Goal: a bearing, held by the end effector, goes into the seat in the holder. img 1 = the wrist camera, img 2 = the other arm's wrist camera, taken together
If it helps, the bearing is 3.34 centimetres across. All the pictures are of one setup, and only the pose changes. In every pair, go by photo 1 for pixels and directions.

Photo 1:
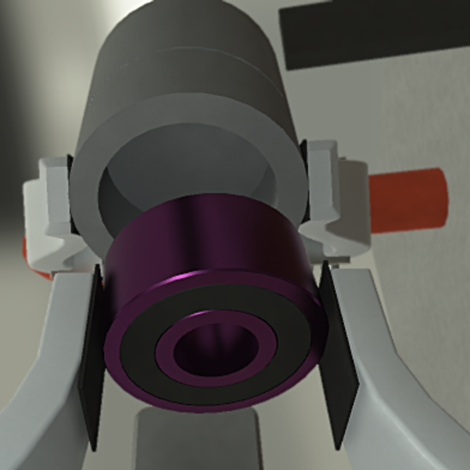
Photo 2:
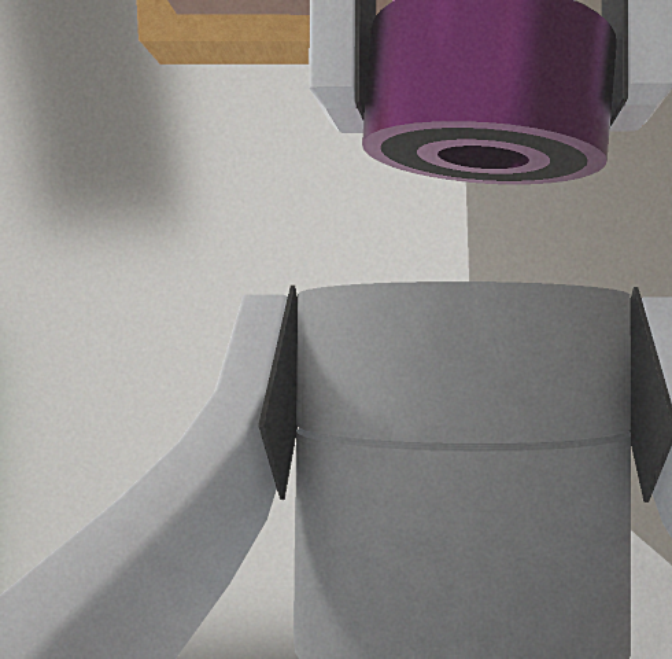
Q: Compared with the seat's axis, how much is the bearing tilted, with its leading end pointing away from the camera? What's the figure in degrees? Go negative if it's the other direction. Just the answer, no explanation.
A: -2
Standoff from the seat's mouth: 19.3 mm

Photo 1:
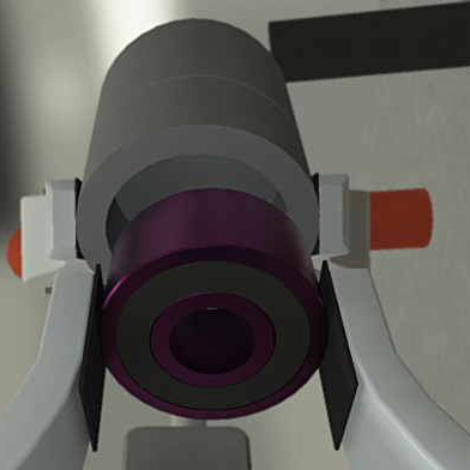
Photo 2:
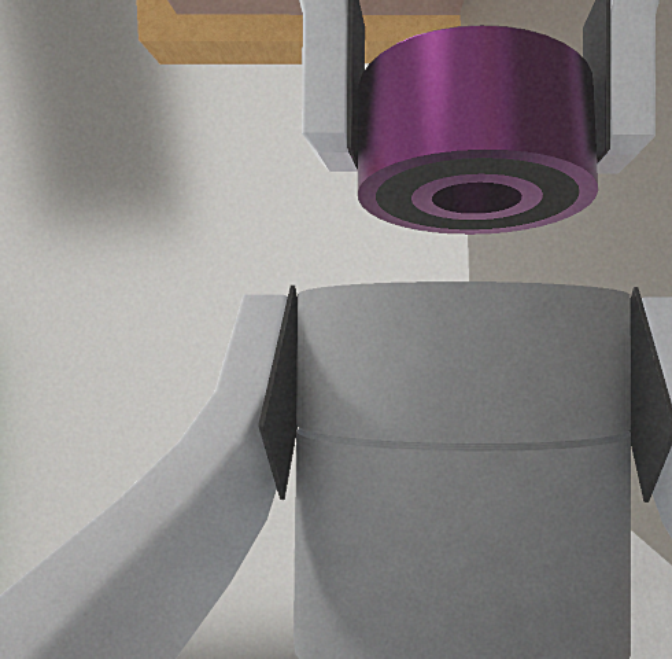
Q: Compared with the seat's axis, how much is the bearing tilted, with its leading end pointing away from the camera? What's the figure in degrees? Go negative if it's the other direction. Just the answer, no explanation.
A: 8
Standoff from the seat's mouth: 14.0 mm

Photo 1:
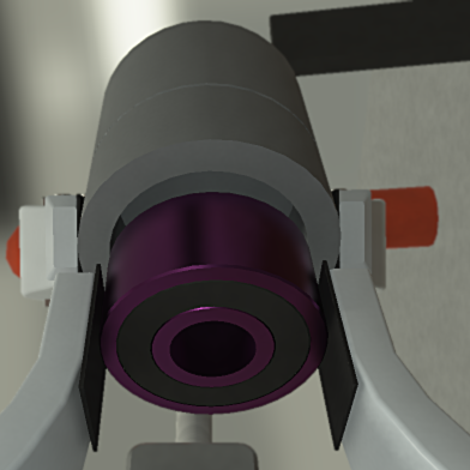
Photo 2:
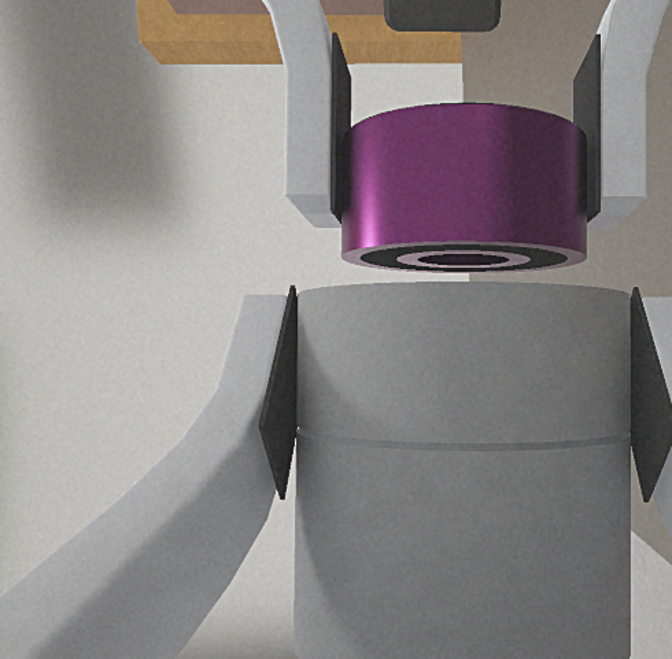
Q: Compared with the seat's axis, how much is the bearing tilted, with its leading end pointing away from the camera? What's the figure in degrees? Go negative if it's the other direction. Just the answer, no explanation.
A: 0
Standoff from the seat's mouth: 5.2 mm

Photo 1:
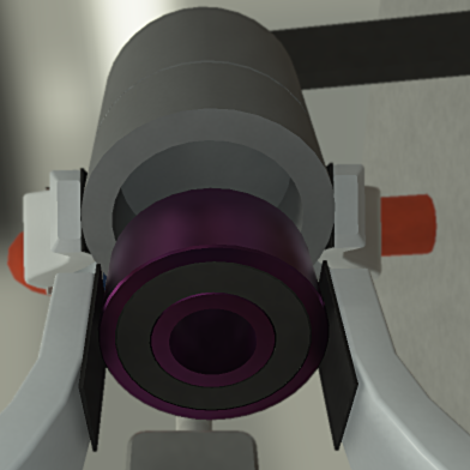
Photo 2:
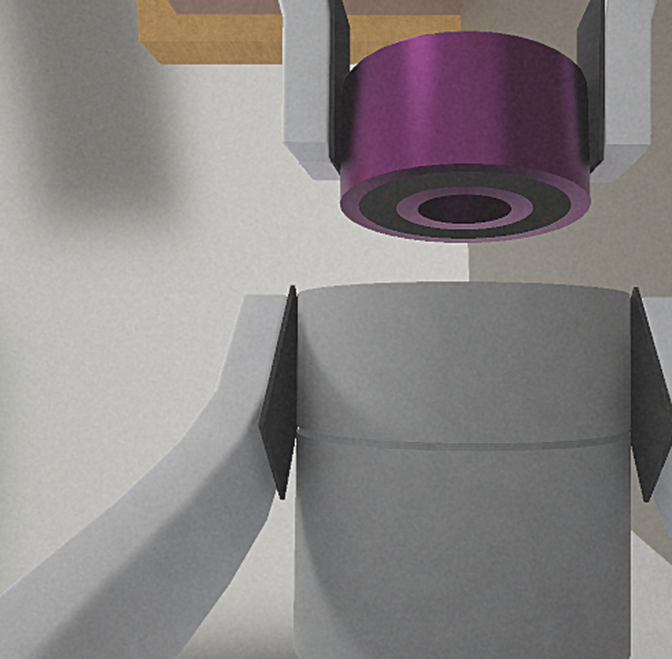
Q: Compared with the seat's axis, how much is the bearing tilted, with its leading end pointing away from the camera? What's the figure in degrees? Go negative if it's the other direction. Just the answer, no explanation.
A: 7
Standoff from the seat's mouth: 11.7 mm

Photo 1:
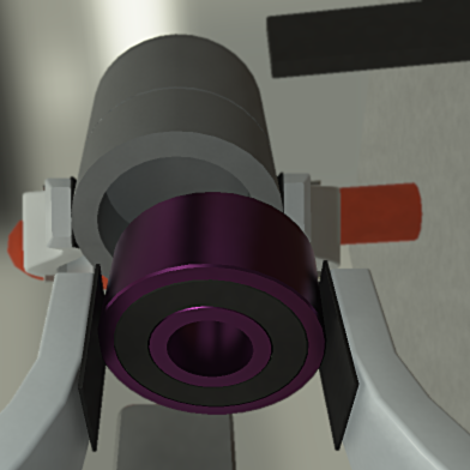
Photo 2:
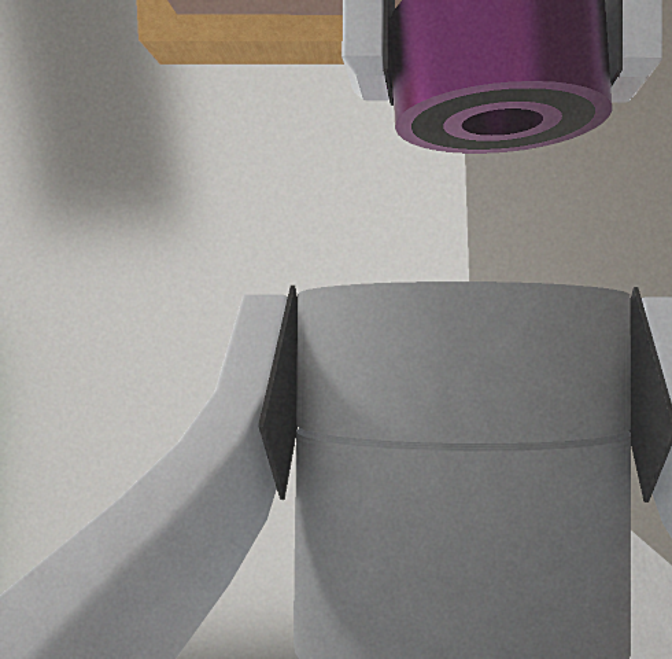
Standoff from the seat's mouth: 28.2 mm
